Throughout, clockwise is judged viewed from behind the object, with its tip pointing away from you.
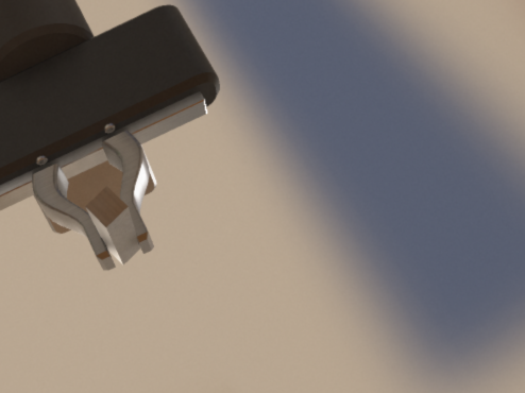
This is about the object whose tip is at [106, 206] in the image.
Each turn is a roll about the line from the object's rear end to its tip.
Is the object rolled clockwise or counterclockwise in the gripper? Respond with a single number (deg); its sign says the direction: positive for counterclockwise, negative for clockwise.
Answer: -20
